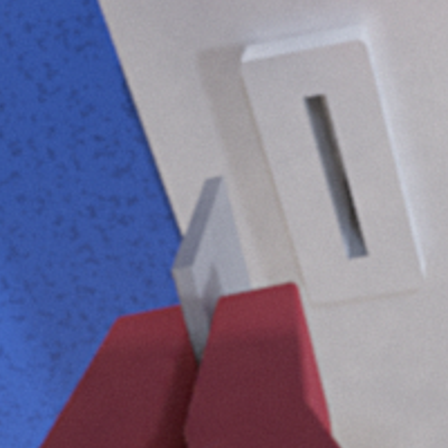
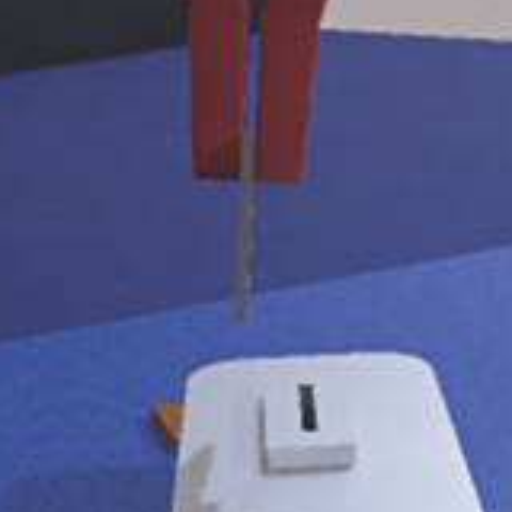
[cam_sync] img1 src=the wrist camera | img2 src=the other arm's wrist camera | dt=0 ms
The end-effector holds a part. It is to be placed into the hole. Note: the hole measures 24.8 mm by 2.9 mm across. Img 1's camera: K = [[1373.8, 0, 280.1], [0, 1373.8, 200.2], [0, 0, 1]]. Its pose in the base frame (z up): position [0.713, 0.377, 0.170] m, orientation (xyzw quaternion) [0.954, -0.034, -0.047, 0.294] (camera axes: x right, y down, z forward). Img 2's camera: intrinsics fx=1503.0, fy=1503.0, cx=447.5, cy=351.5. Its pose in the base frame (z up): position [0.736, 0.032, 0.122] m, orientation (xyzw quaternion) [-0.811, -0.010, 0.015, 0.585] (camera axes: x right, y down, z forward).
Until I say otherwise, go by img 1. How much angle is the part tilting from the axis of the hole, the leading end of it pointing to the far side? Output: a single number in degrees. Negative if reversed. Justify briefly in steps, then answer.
If it were straight, the part would be seen about 38° from end-on
It's seen about 20° from end-on
Its back end leans 38 - 20 = 18° to the near side, so its leading end points to the far side
Final answer: 18

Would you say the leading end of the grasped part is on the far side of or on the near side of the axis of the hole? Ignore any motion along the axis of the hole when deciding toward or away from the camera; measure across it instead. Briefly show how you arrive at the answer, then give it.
Img 1: leading end at [239, 273], hole at [336, 179]
Img 2: leading end at [240, 323], hole at [307, 407]
Let g be the gap along the axis, d the offset away from img 1's camera, and s the offset to the right in img 1
s ≈ -10.4 mm
In img 1 it looks 11.6 mm out along the axis: 0.55 g + 0.83 d + 0.05 s = 11.6
In img 2 it looks 15.2 mm out along the axis: 0.94 g - 0.33 d - 0.11 s = 15.2
Solving: g = 16.3 mm, d = 3.8 mm
Final answer: far side

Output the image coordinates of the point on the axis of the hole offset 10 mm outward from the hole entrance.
[333, 226]

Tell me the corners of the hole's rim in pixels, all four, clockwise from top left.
[301, 97], [325, 93], [369, 256], [347, 259]

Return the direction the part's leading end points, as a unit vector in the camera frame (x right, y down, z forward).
[0.05, -0.28, 0.96]

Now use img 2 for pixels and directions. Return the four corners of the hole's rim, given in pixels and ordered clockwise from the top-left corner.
[297, 384], [313, 383], [318, 431], [301, 432]

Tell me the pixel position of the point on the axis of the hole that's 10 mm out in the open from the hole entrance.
[305, 354]

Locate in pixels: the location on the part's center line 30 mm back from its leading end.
[248, 152]

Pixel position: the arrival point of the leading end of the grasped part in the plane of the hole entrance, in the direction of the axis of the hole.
[245, 410]

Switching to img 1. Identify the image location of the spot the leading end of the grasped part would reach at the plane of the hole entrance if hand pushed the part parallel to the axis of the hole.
[251, 195]
